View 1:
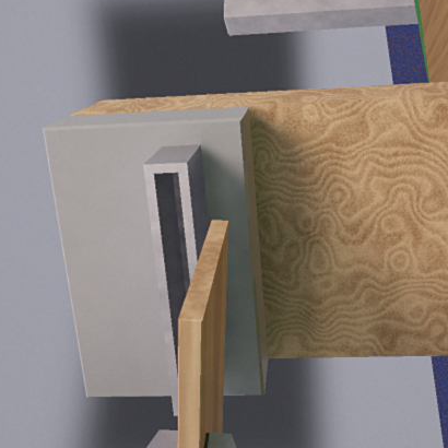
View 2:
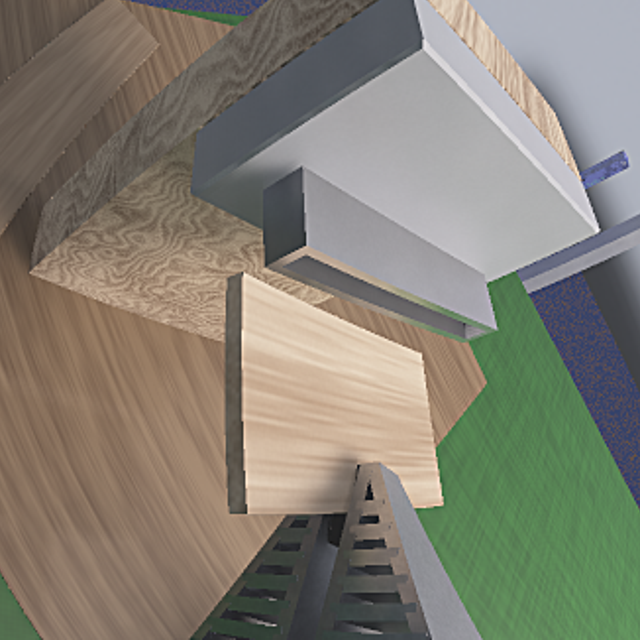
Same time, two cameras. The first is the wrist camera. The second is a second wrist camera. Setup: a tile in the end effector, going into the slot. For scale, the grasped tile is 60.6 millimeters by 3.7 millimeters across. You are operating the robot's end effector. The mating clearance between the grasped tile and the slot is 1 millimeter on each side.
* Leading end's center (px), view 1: (217,339)
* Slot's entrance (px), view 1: (180,296)
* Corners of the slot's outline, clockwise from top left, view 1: (153,173), (178,172), (203,408), (181,408)
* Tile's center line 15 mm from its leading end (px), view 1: (208,385)
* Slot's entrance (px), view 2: (403,307)
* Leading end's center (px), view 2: (342,324)
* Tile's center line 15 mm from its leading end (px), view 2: (348,397)
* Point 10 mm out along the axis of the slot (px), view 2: (410,352)
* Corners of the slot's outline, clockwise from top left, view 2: (281,266), (306,254), (486,331), (466,338)
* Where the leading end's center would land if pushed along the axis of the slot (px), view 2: (341,310)
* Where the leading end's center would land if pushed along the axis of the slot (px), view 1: (219,330)

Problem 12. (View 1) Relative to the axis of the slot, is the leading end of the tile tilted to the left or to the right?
Left

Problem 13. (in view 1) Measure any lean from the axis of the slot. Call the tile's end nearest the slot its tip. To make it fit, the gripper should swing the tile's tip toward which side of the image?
Right

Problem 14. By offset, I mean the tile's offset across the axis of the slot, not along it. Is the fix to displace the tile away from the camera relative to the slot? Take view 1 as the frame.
No

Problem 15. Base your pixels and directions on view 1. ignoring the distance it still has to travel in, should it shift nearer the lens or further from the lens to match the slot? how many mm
nearer the lens, 5 mm

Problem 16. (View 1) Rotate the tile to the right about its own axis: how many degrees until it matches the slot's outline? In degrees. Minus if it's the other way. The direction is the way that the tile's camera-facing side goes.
-6

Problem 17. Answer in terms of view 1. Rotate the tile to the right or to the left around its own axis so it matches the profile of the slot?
Left

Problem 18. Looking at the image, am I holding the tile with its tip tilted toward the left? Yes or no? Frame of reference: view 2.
No

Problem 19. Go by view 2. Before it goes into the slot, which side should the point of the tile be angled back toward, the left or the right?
It should be angled back toward the left.
